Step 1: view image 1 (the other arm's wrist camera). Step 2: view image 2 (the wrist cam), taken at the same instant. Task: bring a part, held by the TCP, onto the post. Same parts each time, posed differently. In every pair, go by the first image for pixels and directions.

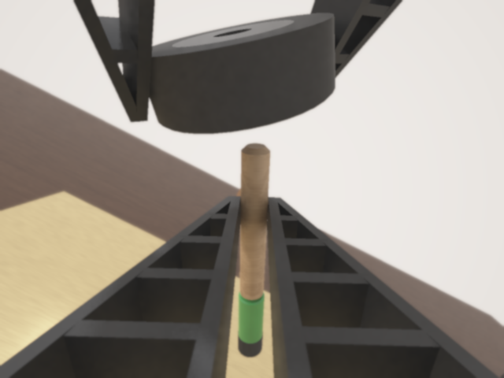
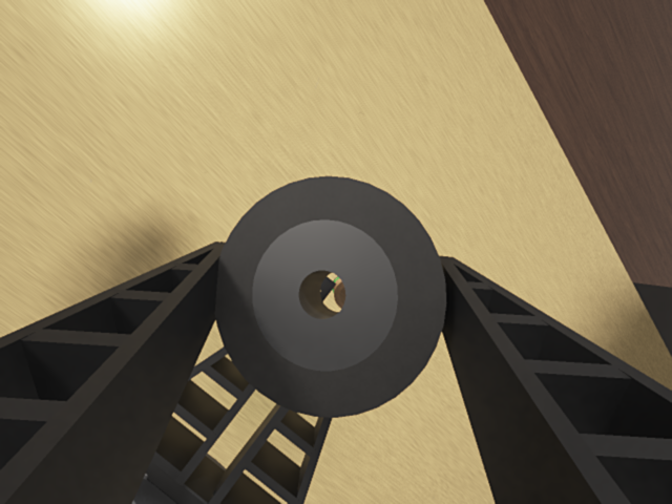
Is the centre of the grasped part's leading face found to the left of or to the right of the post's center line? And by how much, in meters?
0.004 m left
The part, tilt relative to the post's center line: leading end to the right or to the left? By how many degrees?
11 deg right
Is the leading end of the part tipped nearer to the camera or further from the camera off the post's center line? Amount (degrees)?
8 deg further
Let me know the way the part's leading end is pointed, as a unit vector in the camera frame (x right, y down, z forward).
[0.17, 0.83, 0.53]
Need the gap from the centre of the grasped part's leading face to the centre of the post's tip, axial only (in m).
0.015

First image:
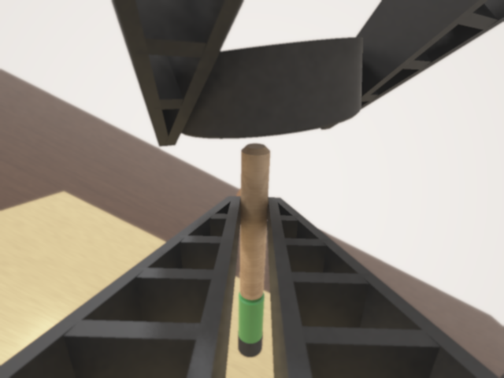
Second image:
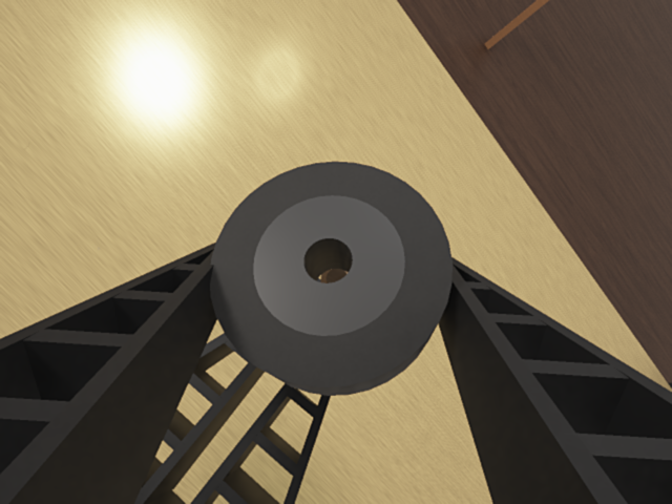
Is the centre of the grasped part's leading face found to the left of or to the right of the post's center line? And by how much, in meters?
0.003 m right
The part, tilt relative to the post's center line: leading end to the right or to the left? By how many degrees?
8 deg right
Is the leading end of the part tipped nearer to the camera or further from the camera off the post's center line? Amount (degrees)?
2 deg nearer
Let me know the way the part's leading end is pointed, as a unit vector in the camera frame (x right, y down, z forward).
[0.11, 0.92, 0.38]
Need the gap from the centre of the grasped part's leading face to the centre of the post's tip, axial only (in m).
0.010

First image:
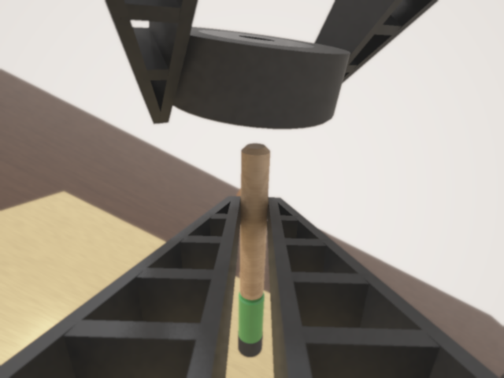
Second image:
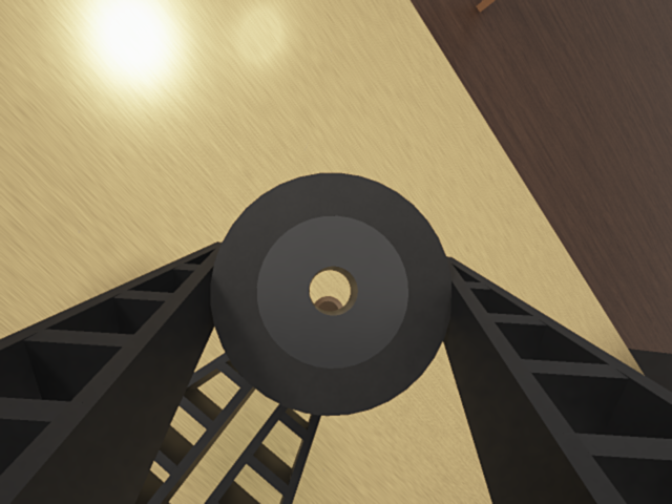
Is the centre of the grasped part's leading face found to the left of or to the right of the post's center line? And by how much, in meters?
0.002 m left
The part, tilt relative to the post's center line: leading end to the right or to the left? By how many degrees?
6 deg left
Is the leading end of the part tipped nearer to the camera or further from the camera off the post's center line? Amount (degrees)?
5 deg further
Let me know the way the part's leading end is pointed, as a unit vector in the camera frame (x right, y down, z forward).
[-0.12, 0.86, 0.49]
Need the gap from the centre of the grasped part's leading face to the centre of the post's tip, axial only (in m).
0.014

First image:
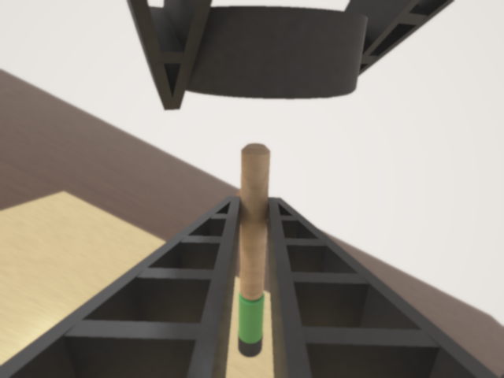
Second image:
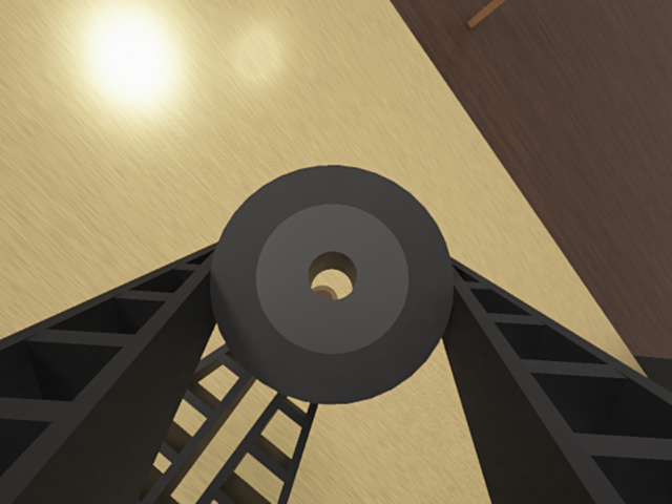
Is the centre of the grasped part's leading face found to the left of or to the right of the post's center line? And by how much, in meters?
0.002 m right
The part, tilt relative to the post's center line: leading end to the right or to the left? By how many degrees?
0 deg
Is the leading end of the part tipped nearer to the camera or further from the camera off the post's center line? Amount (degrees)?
0 deg
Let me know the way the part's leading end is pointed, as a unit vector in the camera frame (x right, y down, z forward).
[-0.02, 0.91, 0.42]
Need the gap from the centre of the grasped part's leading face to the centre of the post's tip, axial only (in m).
0.019

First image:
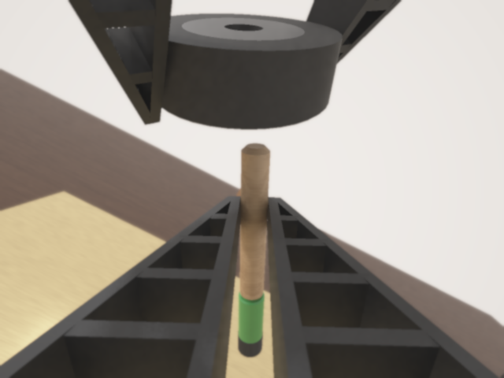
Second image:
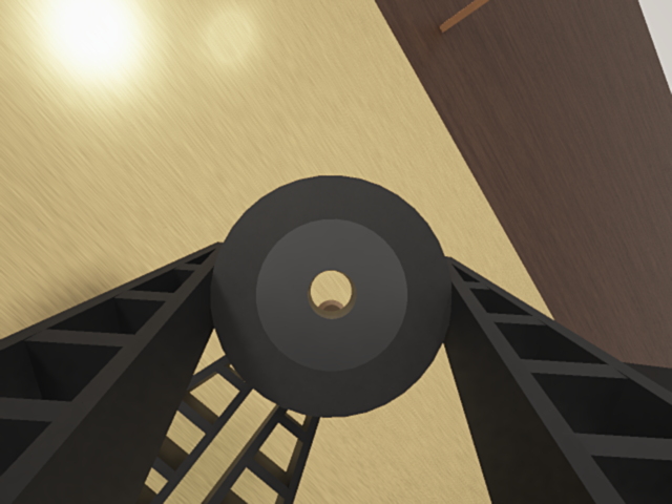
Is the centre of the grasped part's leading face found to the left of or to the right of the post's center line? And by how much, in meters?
0.005 m left
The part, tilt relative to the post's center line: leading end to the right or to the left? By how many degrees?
1 deg left
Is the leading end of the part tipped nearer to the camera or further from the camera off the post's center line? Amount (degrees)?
12 deg further
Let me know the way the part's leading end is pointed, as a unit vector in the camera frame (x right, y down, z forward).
[-0.05, 0.80, 0.60]
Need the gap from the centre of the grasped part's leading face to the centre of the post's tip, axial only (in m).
0.016
